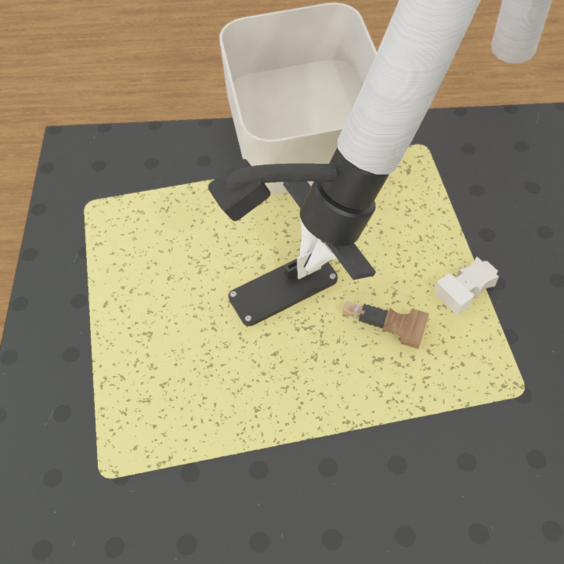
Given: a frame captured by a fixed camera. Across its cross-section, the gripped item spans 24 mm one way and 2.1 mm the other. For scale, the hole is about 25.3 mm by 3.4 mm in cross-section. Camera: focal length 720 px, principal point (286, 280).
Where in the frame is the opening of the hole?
(300, 261)
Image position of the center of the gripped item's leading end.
(309, 273)
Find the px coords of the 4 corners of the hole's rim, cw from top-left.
(287, 265), (311, 254), (312, 256), (289, 268)
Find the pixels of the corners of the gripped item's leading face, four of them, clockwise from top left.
(297, 277), (320, 266), (321, 268), (298, 279)
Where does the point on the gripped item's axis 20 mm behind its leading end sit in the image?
(309, 260)
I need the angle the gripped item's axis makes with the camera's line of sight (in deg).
34
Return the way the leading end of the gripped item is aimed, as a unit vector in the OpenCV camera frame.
[0.03, 0.56, 0.83]
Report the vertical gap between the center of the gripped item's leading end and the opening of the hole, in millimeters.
0.4
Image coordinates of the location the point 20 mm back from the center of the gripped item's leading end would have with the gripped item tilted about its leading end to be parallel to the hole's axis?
(309, 261)
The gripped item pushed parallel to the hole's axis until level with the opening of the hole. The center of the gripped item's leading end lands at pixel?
(309, 273)
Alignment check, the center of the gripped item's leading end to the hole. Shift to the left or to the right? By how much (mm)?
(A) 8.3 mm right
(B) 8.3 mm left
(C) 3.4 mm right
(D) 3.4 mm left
B
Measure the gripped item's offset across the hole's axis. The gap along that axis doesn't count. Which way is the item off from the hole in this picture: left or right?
right
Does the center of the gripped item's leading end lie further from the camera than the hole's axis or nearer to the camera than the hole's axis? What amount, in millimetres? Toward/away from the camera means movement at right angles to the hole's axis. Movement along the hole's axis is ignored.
13.6 mm nearer
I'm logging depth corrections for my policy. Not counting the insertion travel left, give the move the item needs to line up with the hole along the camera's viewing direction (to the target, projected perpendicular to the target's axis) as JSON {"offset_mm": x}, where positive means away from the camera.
{"offset_mm": 13.6}
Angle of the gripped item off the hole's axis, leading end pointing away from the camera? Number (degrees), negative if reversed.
-1
